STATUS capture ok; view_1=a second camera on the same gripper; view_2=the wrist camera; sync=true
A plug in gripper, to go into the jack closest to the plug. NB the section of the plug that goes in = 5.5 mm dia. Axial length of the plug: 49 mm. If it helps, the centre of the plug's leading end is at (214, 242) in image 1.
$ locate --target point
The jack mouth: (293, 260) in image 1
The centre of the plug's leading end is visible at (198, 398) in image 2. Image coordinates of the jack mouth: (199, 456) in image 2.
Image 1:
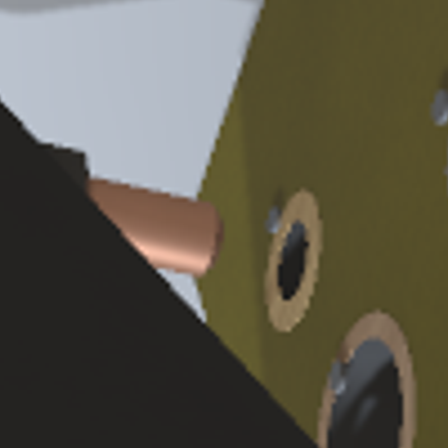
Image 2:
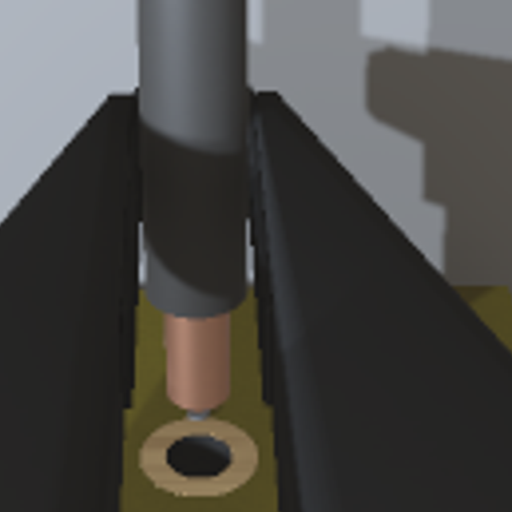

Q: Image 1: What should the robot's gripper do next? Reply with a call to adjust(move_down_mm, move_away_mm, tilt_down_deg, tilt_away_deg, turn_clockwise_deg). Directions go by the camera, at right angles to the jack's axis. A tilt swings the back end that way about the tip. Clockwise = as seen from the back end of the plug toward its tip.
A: adjust(0.1, -0.1, 0, 0, 0)
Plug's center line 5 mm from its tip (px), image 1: (149, 227)
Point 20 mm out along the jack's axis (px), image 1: (32, 202)
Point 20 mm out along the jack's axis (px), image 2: (196, 259)
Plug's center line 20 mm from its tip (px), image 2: (195, 195)
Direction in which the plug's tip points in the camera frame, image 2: [0.02, 0.95, 0.32]
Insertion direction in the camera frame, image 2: [0.02, 0.95, 0.32]
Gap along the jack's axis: 6.0 mm
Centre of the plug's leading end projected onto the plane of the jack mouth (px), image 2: (199, 455)
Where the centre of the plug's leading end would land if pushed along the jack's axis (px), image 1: (292, 259)
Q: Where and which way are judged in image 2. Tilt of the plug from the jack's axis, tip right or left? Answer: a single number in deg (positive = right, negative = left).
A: +0.1
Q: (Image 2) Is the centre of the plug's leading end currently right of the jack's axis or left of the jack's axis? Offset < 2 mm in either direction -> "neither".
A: neither
